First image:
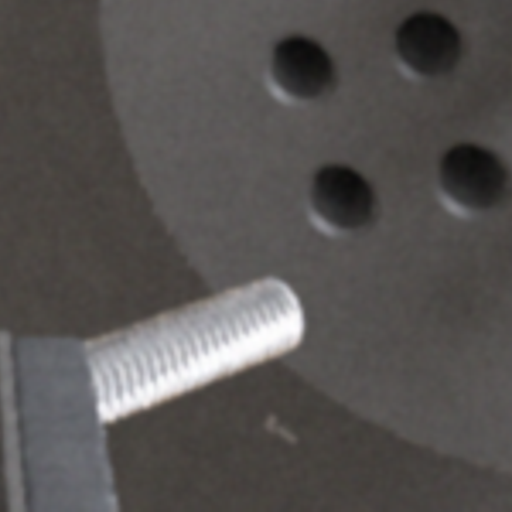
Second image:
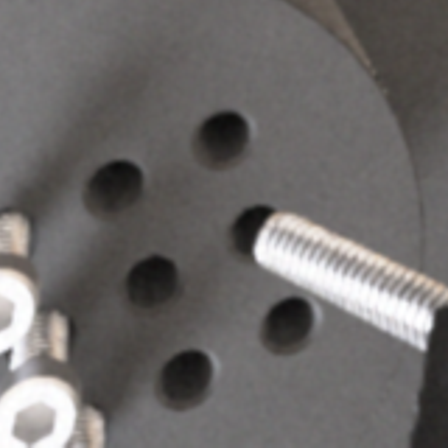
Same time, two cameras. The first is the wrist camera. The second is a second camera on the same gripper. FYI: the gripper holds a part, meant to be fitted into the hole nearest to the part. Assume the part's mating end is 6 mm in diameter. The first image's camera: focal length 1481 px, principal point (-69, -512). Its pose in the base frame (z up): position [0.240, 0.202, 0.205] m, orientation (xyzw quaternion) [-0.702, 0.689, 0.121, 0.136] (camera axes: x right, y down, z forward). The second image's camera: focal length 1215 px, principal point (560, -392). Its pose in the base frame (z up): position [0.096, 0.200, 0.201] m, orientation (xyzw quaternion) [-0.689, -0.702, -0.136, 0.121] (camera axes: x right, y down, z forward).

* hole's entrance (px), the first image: (340, 199)
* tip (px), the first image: (278, 312)
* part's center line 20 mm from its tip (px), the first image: (111, 375)
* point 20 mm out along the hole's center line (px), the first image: (319, 291)
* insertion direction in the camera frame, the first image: [0.36, 0.02, 0.93]
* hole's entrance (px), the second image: (224, 139)
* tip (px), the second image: (275, 237)
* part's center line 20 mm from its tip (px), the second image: (412, 306)
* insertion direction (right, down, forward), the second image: [-0.36, -0.02, 0.93]
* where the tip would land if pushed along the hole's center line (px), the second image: (248, 137)
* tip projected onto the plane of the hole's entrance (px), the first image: (311, 193)
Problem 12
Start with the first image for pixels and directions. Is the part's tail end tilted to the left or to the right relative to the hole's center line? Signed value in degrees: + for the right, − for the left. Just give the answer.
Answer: -34
